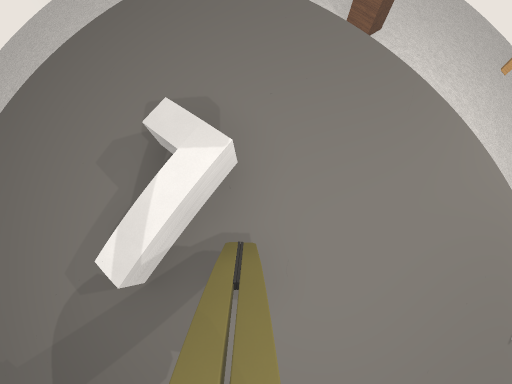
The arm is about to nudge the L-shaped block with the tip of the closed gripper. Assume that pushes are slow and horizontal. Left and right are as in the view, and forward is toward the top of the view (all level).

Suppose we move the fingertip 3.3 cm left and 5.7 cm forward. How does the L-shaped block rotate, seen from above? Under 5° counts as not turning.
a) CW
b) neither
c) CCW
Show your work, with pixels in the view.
The push goes from [241, 245] to [192, 154].
In the view, it goes mostly up.
The center of mass is at [170, 188]. Projected to the push's height, it's at [174, 191].
The push's line passes right of the center of mass.
Pushing up, right of the center of mass, turns it counterclockwise.
Answer: c

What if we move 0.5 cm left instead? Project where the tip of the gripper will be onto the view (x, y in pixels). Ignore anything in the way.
[232, 245]

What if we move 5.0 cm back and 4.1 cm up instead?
[234, 360]

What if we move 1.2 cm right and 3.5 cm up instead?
[263, 243]

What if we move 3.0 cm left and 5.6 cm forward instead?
[195, 155]
